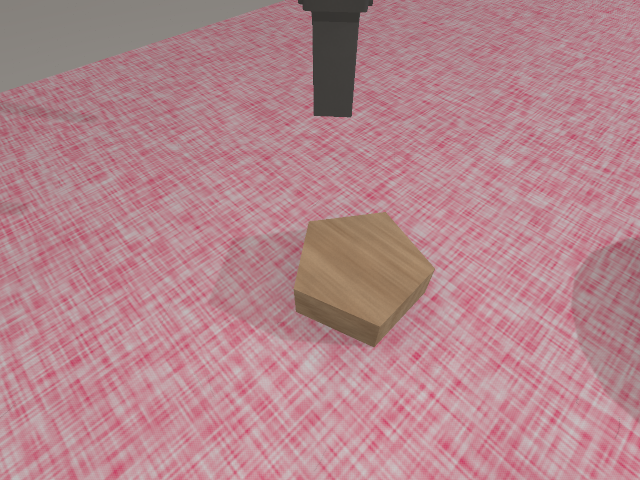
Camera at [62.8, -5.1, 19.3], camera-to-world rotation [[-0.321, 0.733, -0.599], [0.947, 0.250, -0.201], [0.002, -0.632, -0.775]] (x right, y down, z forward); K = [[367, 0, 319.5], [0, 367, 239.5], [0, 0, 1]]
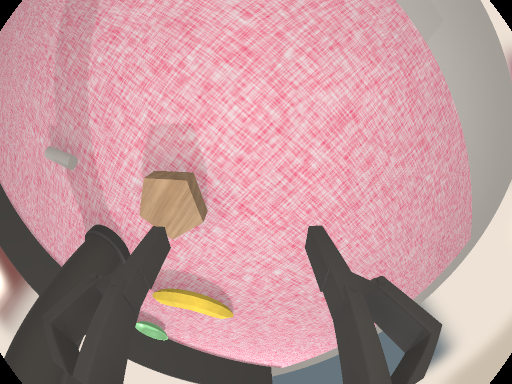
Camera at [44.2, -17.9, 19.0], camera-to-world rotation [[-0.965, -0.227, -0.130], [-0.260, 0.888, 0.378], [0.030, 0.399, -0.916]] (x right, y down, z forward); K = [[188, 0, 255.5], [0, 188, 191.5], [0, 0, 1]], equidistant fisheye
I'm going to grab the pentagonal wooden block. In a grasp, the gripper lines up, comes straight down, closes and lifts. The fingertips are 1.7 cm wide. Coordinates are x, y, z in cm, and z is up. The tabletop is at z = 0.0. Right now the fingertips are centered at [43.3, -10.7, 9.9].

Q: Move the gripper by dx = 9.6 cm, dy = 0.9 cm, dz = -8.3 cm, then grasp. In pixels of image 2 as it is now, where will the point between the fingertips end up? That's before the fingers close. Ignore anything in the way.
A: [152, 175]

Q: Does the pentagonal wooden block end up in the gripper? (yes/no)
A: no
